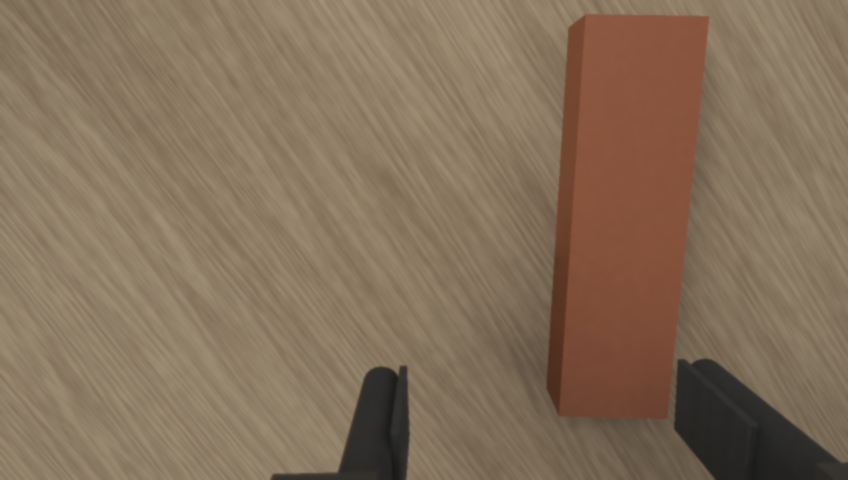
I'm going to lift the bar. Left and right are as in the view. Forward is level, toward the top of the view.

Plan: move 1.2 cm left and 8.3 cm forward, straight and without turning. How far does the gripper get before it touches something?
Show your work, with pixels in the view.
Path of the gripper's tip: (541, 397) to (509, 106)
Height above the table: 8.3 cm to 8.3 cm
Nothing is in the way.
Answer: All the way
